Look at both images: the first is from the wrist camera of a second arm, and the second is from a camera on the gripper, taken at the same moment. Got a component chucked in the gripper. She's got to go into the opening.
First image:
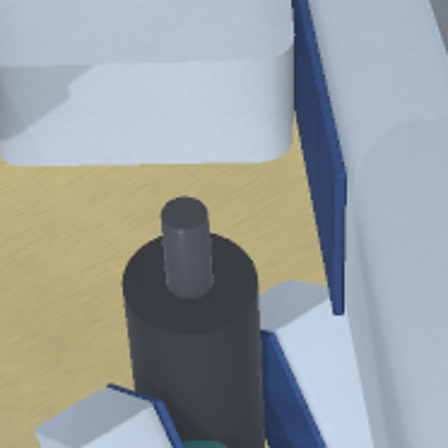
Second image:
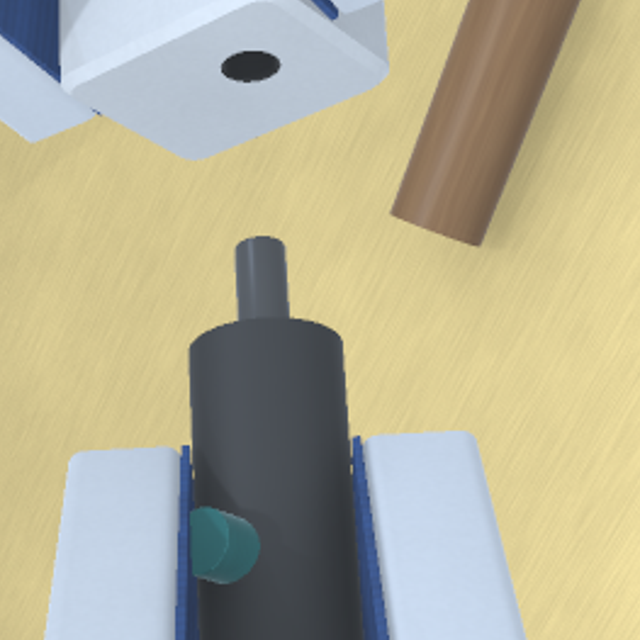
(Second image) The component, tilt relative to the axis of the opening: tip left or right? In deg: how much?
0°

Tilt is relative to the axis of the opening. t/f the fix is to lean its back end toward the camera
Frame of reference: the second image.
false

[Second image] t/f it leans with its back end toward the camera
true

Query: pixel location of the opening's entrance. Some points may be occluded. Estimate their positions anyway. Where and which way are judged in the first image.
(188, 93)

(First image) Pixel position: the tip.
(184, 213)

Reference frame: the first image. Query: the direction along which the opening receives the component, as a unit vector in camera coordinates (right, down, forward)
[-0.11, -0.76, -0.64]

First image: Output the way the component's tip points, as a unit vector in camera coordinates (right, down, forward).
[-0.13, -0.77, -0.62]

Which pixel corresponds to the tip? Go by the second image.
(259, 247)

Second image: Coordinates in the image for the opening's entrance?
(250, 66)

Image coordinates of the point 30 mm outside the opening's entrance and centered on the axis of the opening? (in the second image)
(263, 308)

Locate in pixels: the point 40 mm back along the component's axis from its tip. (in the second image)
(278, 592)

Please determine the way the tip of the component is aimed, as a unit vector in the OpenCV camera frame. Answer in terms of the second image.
[-0.03, -0.95, 0.32]

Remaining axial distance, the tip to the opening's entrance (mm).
21.8 mm

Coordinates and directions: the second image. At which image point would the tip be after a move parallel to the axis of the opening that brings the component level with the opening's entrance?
(250, 75)

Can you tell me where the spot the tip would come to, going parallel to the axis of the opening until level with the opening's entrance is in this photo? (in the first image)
(177, 83)

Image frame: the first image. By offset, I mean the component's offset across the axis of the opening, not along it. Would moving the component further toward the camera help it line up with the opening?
Yes

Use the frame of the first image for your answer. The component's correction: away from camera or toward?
Toward the camera.

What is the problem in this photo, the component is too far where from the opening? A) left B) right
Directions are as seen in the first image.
A
